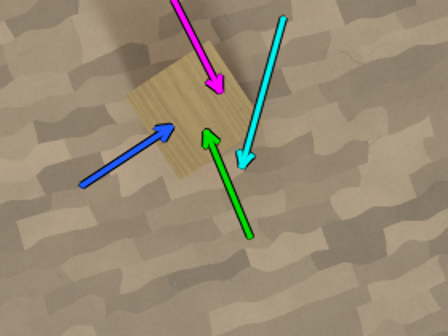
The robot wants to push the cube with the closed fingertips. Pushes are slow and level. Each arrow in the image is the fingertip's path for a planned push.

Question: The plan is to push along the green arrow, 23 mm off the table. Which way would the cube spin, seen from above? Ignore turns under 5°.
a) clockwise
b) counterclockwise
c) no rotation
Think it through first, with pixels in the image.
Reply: The push goes from (250, 236) to (206, 132).
In the image, it goes mostly up.
The center of mass is at (196, 109).
The push's line passes through the center of mass.
Pushing up, through the center of mass, slides it with almost no turn.
Answer: c
